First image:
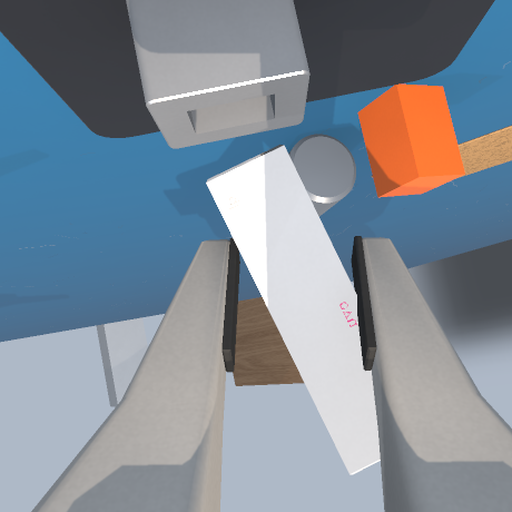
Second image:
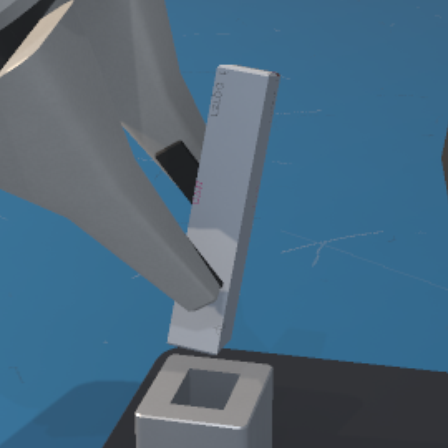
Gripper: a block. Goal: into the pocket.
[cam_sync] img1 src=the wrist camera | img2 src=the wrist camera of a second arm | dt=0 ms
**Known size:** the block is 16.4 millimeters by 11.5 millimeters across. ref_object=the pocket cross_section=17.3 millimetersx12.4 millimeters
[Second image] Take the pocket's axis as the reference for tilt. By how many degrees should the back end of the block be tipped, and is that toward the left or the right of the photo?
11°, toward the left.
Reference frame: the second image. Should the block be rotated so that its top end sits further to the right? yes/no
no
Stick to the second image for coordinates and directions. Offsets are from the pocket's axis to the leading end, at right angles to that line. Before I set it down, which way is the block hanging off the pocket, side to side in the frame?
Left
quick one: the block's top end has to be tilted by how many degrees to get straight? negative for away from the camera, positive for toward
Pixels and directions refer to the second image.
+12°
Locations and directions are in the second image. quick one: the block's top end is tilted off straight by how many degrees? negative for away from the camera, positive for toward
-12°
